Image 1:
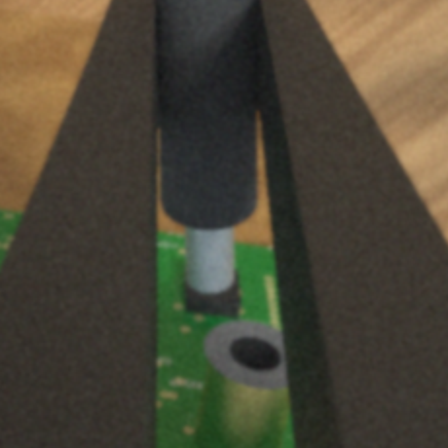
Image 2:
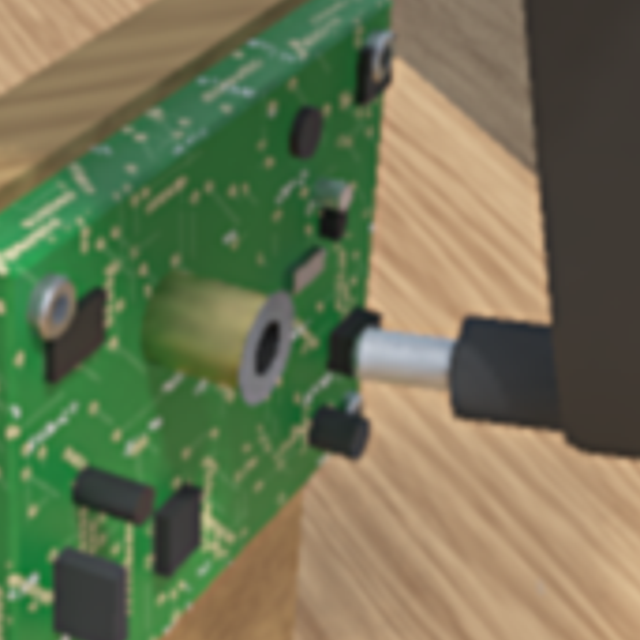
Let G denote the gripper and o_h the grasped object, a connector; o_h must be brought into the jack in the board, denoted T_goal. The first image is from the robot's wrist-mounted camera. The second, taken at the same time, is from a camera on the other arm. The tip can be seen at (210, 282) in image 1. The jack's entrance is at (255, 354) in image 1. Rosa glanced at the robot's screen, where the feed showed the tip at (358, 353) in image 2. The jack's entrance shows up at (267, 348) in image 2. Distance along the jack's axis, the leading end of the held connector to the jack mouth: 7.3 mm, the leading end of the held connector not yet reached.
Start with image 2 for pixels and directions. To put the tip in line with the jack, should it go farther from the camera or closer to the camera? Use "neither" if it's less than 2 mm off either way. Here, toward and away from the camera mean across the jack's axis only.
closer

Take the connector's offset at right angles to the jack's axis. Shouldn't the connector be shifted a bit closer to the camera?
Yes

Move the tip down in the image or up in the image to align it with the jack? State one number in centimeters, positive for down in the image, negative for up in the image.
0.2

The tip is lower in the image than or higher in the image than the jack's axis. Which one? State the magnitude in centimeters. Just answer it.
higher, 0.2 cm

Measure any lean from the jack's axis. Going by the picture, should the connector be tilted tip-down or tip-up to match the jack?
tip-up

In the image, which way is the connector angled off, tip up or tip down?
Tip down

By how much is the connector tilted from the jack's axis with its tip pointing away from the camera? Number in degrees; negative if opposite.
-7

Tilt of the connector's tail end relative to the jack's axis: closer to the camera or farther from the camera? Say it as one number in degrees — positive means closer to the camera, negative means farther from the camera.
-7
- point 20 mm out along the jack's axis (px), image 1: (287, 199)
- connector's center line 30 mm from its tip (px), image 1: (207, 49)
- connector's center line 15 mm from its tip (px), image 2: (499, 371)
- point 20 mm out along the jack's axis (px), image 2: (445, 402)
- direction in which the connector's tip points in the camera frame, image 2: [-0.97, -0.13, 0.22]
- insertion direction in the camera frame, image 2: [-0.90, -0.28, 0.32]
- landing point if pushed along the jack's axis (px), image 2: (295, 334)
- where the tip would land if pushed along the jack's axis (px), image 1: (199, 337)
